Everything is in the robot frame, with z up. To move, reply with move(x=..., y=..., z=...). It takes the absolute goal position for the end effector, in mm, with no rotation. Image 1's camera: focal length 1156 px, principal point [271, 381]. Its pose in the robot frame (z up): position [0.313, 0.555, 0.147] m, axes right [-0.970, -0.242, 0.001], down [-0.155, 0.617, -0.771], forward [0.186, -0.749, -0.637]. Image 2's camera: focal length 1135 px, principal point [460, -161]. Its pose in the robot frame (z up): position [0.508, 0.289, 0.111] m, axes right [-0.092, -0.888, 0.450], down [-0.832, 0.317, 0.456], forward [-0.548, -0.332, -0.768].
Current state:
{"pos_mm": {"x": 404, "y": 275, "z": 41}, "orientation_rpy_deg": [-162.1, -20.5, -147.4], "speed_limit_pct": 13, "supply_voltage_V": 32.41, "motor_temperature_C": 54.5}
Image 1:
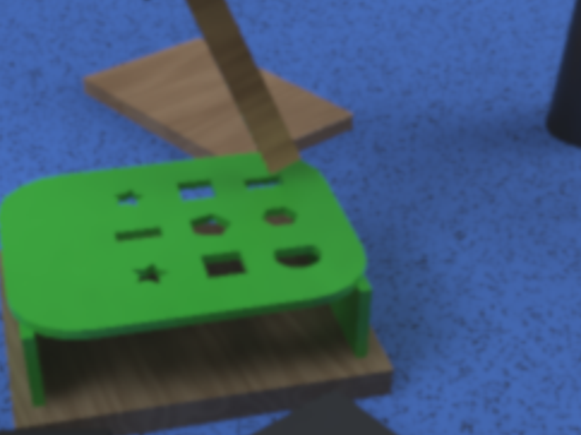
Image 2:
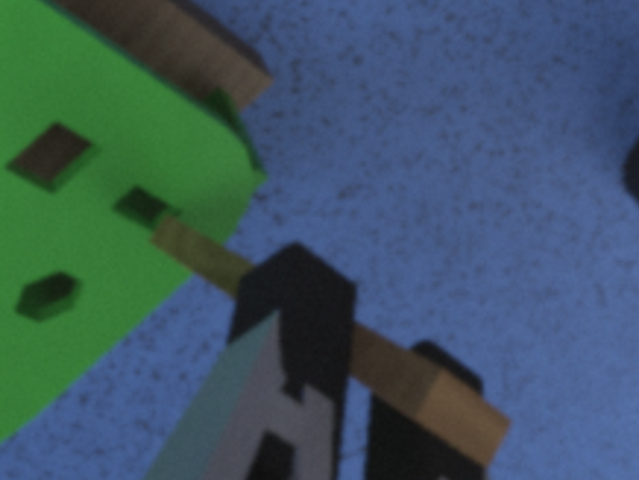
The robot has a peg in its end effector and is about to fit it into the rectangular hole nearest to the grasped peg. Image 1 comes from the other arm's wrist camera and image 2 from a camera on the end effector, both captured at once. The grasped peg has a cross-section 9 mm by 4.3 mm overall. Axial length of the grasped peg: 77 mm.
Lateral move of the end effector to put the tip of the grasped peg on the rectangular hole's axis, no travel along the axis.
move(x=409, y=278, z=41)
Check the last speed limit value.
13%
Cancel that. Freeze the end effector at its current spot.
move(x=404, y=275, z=41)
